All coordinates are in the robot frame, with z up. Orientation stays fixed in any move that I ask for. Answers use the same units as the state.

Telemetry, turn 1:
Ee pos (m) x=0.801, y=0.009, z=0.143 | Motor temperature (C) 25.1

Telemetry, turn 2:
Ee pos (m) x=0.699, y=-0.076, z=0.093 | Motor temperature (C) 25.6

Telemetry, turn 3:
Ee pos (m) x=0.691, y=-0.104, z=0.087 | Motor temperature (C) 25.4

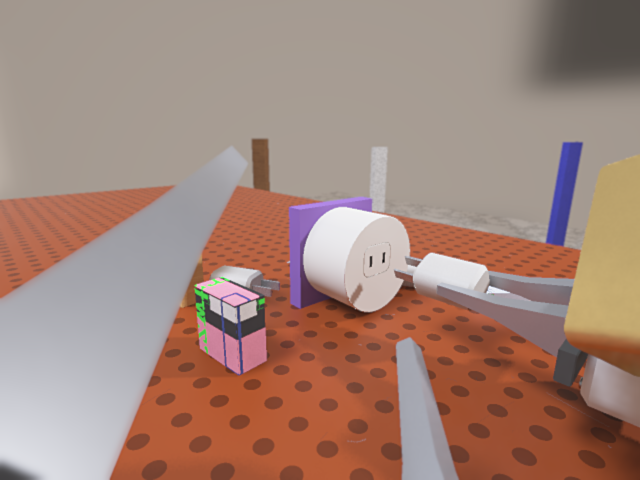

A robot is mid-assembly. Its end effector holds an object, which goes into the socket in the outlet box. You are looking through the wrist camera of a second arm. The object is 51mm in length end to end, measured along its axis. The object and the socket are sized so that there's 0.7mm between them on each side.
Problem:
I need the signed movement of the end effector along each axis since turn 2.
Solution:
x=-0.008, y=-0.028, z=-0.006
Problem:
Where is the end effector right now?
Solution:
x=0.691, y=-0.104, z=0.087
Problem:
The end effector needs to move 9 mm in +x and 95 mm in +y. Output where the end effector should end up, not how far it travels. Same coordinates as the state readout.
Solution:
x=0.700, y=-0.009, z=0.087
